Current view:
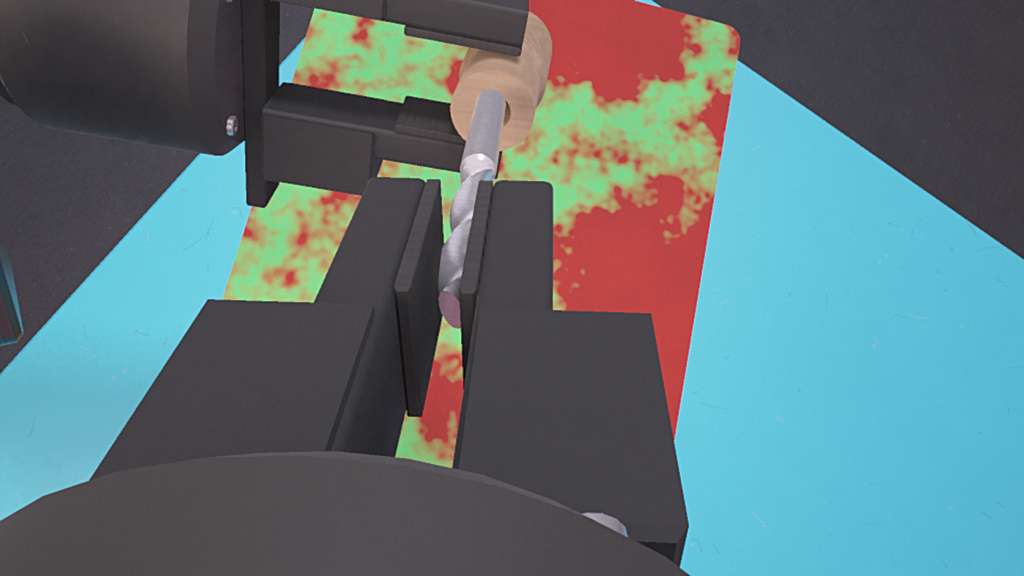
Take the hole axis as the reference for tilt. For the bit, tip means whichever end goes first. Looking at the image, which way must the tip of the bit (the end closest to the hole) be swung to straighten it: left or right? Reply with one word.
right

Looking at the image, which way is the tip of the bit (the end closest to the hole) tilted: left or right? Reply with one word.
left

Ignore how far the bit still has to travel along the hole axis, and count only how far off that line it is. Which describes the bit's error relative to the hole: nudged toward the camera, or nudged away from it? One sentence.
It's nudged toward the camera.

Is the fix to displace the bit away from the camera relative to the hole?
Yes
